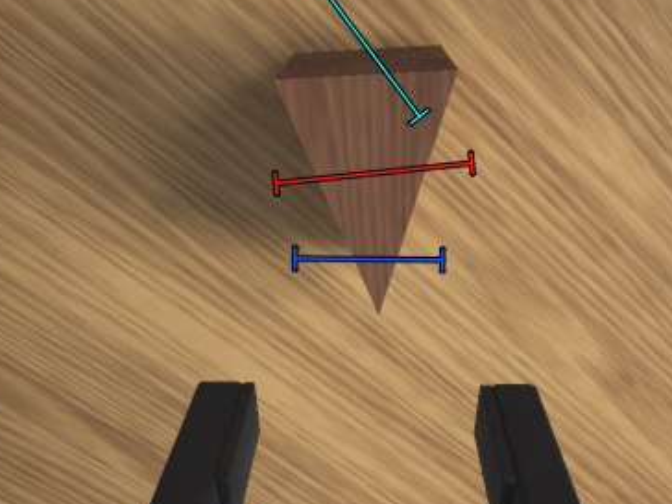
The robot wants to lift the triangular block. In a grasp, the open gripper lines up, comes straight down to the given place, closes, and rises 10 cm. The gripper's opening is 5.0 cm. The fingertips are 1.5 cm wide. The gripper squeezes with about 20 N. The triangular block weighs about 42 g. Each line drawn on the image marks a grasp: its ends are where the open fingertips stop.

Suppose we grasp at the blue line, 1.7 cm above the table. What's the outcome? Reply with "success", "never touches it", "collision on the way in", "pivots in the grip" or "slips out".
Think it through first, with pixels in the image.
Open fingertips: [295, 258] and [442, 260]
Way in: clear.
The fingers overlap it by 2.6 cm from their tips.
Width at the pads: 0.7 cm
Once gripped, the pads press on it about 20° from head-on.
Weight: about 42 g
Center of mass: [370, 143], 4.0 cm horizontally from the middle of where it's gripped
The pads can hold that.
Answer: success
